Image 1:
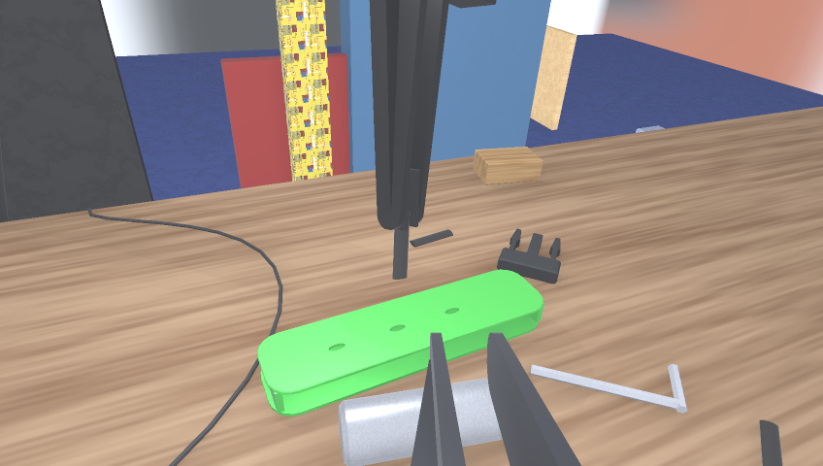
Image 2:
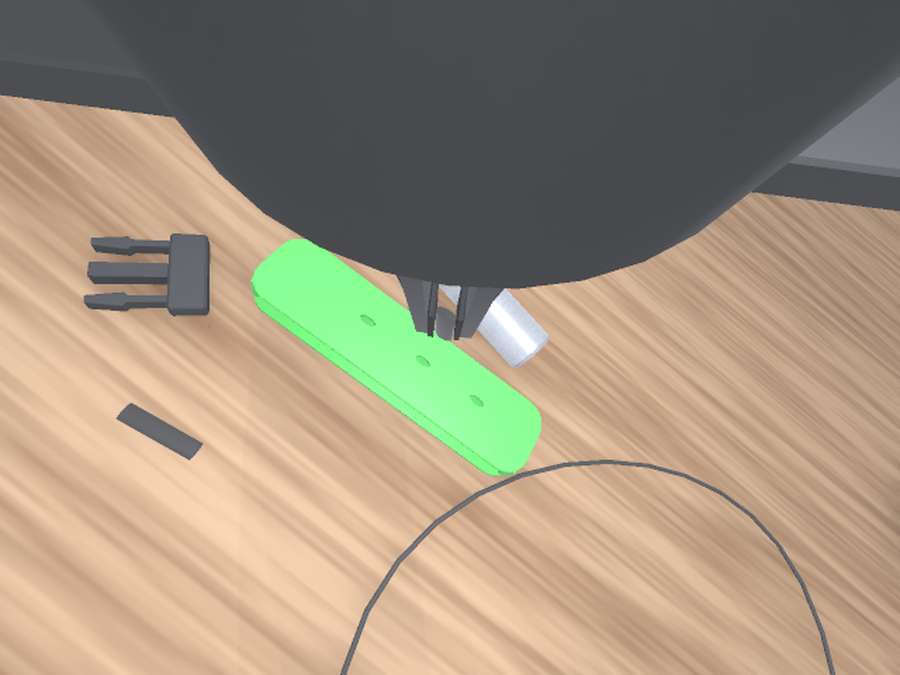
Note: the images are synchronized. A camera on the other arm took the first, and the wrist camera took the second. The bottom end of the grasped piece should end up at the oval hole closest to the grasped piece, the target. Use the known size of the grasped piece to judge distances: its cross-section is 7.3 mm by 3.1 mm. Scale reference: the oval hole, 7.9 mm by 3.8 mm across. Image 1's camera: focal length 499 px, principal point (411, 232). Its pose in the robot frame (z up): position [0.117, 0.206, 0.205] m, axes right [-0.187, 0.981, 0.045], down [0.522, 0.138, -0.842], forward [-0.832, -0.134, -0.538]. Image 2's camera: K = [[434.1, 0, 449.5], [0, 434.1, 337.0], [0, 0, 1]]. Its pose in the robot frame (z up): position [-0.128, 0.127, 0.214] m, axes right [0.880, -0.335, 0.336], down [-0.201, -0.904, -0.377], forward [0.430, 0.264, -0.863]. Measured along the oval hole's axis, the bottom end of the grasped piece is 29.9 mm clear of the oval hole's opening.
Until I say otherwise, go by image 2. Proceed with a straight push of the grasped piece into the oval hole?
Not yet. Swing the grasped piece's upper end 17 degrees to the right and 10 degrees toward the top of the picture, pivoting on its lower end. Roll it 3 degrees clockwise, as seen from its upper end. Then push it straight in.

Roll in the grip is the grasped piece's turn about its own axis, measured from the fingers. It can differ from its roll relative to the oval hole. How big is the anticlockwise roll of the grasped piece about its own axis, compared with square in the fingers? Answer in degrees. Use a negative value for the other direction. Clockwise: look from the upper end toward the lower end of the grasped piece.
-24

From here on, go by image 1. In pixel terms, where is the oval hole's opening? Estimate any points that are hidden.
(397, 328)

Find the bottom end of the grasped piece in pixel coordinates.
(399, 278)

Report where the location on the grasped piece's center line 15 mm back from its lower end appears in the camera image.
(401, 245)

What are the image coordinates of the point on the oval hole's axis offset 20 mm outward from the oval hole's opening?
(398, 295)

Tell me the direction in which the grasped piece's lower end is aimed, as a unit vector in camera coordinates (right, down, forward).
[-0.04, 0.97, 0.22]

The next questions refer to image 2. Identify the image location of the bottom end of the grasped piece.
(443, 335)

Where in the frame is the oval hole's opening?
(422, 361)

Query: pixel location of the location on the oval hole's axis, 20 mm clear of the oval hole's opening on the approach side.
(436, 344)

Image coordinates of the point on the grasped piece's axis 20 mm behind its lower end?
(445, 321)

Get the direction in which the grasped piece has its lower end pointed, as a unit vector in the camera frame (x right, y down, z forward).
[-0.04, 0.23, 0.97]

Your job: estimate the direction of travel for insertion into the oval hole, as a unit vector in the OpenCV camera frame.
[-0.34, 0.38, 0.86]

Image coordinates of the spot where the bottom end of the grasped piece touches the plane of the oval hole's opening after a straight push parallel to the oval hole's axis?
(422, 360)

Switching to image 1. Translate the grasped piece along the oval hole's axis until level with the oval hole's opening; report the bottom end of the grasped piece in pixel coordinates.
(397, 327)
